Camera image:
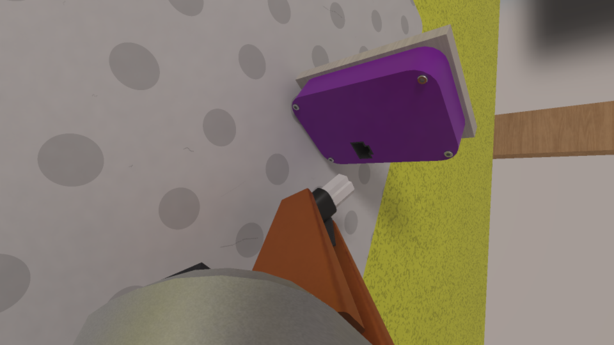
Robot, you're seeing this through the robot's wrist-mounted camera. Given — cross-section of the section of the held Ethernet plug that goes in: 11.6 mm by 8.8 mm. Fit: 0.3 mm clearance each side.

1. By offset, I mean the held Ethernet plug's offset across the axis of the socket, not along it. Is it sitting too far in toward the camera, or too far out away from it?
Too far in toward the camera

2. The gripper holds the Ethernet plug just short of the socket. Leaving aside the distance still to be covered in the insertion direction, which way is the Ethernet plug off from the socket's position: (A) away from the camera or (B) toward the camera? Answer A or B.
B

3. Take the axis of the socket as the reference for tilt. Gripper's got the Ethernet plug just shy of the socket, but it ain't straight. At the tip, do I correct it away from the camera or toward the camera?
Away

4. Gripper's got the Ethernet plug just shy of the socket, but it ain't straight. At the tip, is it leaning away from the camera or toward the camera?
Toward

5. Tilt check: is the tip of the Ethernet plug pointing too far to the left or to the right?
right

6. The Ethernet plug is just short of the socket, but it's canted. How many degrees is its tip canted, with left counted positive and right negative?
-20°

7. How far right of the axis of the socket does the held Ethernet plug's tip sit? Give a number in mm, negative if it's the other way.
+0.7

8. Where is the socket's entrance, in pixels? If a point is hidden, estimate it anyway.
(361, 150)

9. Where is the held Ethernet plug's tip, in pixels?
(346, 182)

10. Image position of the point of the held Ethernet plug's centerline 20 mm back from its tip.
(320, 205)

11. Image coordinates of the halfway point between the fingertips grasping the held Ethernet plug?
(309, 211)

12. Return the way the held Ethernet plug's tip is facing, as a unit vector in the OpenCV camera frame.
[0.73, -0.58, 0.36]

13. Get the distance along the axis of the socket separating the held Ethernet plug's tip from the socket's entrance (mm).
27.5 mm

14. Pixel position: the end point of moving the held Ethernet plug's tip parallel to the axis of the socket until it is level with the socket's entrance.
(363, 148)
